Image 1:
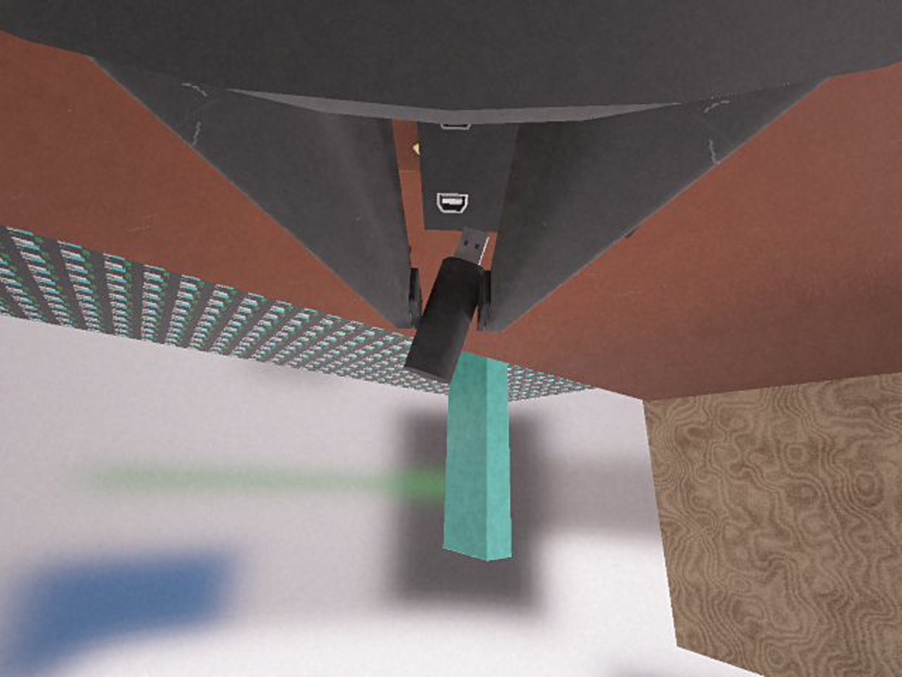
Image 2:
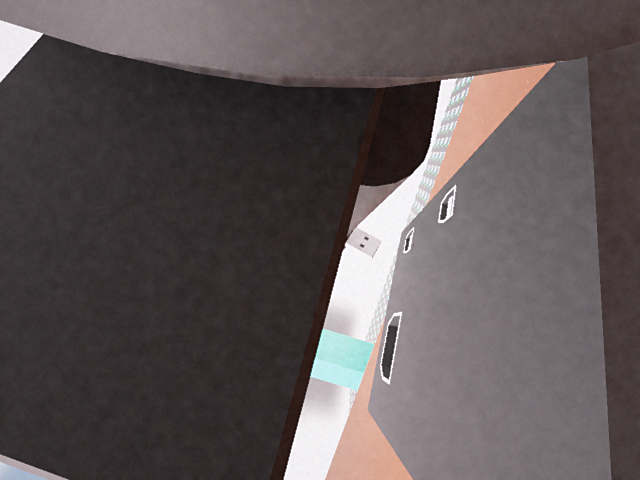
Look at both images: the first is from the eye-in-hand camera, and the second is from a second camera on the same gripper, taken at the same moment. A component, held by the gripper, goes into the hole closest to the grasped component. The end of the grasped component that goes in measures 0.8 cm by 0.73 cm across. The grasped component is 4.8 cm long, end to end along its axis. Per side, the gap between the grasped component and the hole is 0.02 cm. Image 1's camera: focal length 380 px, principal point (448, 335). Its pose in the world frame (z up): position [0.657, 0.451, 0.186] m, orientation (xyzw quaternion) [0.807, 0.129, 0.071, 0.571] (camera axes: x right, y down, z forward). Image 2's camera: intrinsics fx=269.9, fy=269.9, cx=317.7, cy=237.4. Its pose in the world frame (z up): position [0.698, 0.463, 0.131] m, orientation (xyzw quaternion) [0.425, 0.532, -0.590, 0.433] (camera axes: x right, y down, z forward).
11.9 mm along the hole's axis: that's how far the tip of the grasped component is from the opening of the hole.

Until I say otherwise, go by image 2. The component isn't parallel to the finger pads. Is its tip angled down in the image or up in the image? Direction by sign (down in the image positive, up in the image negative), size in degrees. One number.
17
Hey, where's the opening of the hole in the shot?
(408, 241)
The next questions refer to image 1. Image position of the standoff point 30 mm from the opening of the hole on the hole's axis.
(449, 284)
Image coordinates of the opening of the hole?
(452, 203)
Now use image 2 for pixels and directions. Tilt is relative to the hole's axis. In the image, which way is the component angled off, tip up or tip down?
Tip down
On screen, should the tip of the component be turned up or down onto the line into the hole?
up
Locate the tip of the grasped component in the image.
(375, 252)
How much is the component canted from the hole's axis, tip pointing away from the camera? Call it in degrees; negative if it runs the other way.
-11
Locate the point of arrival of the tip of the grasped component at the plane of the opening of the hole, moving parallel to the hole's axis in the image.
(405, 259)
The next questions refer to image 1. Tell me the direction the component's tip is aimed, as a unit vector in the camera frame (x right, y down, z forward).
[0.32, -0.92, 0.24]
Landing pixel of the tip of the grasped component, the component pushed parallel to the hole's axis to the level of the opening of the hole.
(476, 204)
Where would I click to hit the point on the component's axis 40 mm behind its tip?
(435, 351)
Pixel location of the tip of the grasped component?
(476, 234)
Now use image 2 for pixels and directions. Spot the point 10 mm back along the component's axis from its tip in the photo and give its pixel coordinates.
(354, 240)
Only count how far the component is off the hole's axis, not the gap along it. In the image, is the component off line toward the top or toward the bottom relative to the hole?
Toward the bottom
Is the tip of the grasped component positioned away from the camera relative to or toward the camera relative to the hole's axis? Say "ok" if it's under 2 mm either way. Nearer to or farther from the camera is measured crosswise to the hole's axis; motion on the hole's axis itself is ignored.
Toward
